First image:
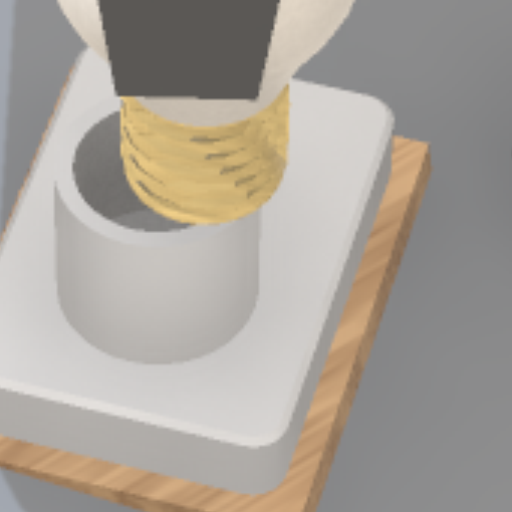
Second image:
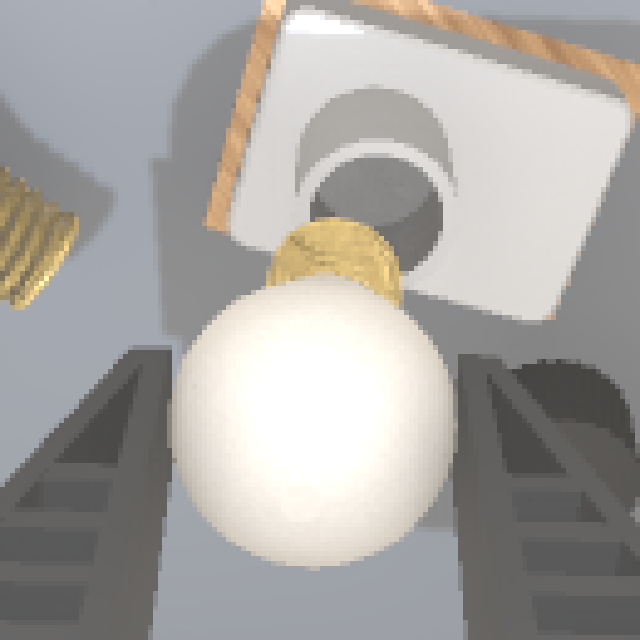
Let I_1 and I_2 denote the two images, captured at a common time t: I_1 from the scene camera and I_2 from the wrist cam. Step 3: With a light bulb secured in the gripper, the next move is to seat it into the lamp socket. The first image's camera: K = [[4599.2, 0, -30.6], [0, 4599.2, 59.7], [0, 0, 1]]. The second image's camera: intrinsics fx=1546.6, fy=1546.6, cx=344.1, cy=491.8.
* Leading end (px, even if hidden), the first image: (204, 162)
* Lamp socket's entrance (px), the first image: (157, 166)
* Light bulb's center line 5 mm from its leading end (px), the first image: (204, 132)
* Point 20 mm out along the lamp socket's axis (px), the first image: (157, 35)
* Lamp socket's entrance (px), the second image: (376, 218)
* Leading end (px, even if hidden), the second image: (336, 275)
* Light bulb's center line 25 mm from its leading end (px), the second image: (321, 372)
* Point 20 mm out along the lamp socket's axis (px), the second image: (380, 288)
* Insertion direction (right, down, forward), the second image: [0.00, -0.56, 0.83]
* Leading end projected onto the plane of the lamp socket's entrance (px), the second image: (336, 252)
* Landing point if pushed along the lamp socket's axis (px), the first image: (204, 206)

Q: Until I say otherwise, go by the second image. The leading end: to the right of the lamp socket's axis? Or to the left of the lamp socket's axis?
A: Left

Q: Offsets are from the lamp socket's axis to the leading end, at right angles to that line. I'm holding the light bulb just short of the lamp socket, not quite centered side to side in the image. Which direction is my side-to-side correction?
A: Rightward.

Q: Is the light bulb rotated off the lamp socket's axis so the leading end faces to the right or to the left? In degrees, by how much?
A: 4° right

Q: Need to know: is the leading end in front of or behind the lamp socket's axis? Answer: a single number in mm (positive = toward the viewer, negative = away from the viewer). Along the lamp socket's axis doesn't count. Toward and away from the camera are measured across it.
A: -4.6

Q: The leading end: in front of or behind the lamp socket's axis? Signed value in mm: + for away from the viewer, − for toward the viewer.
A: 4.6

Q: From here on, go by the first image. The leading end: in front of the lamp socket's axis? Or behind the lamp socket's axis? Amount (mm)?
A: 5.2 mm in front

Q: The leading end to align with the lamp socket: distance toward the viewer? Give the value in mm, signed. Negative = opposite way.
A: -5.2

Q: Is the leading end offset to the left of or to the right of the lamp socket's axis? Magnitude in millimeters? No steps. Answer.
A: 4.8 mm right

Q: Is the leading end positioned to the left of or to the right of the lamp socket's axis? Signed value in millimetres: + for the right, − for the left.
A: 4.8

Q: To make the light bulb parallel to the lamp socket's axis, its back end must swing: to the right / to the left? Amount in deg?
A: 0°
